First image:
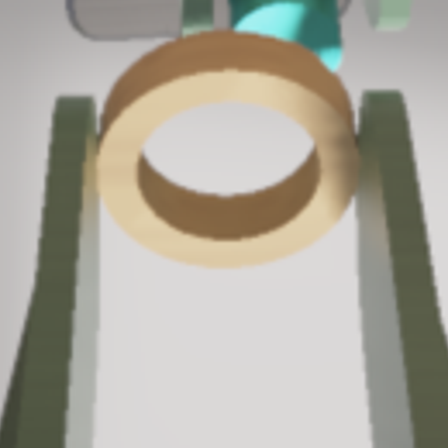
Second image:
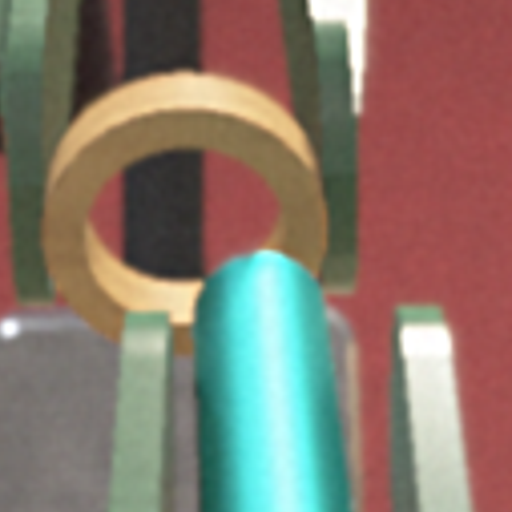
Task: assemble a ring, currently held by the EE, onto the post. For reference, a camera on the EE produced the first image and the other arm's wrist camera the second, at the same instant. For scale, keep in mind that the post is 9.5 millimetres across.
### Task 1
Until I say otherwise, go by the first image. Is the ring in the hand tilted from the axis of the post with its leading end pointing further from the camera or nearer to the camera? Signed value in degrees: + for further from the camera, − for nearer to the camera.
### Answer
0
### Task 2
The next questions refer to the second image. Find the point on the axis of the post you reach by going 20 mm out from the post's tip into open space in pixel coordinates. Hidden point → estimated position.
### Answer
[246, 171]
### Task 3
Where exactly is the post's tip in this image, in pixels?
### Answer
[259, 313]
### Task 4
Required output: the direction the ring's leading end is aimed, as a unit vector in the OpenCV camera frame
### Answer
[0.07, 0.33, -0.94]
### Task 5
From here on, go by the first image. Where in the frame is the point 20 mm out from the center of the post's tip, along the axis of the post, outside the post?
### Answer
[298, 226]
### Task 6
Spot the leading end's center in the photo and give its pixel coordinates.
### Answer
[227, 127]
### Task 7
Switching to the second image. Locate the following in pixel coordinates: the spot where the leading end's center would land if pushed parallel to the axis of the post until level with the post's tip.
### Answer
[187, 285]
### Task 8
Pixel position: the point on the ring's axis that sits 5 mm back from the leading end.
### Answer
[184, 201]
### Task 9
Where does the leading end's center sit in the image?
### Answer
[185, 236]
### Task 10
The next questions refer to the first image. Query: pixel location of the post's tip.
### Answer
[286, 49]
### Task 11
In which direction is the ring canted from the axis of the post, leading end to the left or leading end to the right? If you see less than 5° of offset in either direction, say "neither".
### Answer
neither
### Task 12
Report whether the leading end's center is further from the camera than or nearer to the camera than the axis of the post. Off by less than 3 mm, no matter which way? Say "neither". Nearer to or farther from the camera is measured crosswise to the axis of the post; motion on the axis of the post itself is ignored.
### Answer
neither
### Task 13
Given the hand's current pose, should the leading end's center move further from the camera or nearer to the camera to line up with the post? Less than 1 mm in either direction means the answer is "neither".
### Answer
Nearer
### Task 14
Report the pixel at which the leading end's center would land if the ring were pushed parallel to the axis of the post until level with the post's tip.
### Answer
[226, 73]
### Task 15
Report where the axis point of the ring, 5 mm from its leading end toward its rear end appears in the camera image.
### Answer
[228, 171]
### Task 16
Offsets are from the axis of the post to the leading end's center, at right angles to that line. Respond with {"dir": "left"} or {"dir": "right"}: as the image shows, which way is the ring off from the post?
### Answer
{"dir": "left"}
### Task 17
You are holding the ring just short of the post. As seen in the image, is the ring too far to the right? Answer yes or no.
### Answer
No
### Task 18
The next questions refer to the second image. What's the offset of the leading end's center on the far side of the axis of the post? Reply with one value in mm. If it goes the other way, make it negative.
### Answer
-2.7
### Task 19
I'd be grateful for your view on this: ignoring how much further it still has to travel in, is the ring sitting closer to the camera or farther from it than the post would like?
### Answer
closer
